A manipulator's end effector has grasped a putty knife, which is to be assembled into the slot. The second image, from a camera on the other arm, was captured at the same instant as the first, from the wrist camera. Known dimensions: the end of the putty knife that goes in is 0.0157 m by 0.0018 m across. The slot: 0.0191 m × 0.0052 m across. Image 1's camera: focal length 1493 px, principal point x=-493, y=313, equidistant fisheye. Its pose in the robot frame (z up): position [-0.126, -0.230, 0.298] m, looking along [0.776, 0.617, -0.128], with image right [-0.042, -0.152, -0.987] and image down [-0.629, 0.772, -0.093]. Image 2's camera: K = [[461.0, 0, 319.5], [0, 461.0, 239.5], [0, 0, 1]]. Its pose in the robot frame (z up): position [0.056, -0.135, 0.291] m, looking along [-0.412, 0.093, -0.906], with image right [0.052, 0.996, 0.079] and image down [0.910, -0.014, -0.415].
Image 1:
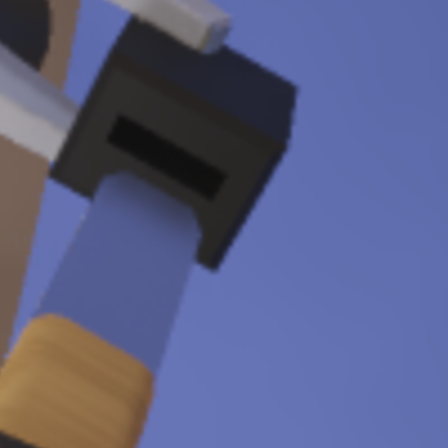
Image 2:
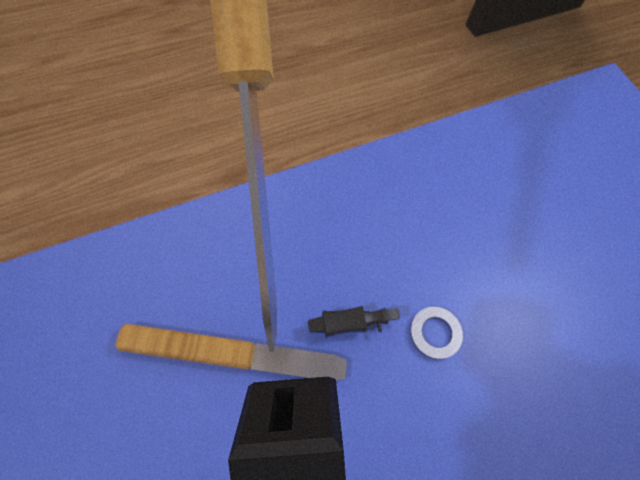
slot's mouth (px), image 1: x=166, y=157
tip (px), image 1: x=157, y=191
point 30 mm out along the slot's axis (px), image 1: x=137, y=228
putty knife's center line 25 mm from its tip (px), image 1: x=131, y=257
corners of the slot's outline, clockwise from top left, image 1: x=119, y=112, x=228, y=174, x=212, y=202, x=105, y=141
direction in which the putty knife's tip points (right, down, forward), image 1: [0.51, -0.41, 0.76]
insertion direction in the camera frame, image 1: [0.51, -0.40, 0.76]
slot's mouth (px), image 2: x=282, y=407
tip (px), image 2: x=273, y=342
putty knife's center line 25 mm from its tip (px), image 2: x=263, y=236
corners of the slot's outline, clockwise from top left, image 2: x=274, y=388, x=294, y=386, x=291, y=430, x=268, y=432
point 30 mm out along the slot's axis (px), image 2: x=270, y=285
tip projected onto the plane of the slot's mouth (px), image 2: x=279, y=406
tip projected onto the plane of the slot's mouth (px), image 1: x=171, y=155
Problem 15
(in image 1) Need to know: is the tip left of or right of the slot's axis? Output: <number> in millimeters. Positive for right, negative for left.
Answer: +0.6
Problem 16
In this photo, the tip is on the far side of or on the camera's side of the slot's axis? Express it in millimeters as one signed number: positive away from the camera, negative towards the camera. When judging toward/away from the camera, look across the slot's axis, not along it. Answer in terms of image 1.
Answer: -0.6
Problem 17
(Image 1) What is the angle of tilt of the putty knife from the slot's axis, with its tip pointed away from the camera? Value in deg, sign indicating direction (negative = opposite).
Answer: 0
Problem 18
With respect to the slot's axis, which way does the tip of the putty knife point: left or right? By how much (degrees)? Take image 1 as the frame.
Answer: 0°
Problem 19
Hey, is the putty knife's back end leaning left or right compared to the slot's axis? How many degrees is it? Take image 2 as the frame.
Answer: 0°
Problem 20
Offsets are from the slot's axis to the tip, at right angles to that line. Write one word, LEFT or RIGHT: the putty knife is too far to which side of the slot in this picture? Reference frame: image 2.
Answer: LEFT
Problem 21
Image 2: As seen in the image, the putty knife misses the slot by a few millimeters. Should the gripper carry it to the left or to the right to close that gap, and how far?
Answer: To the right, 0.6 mm
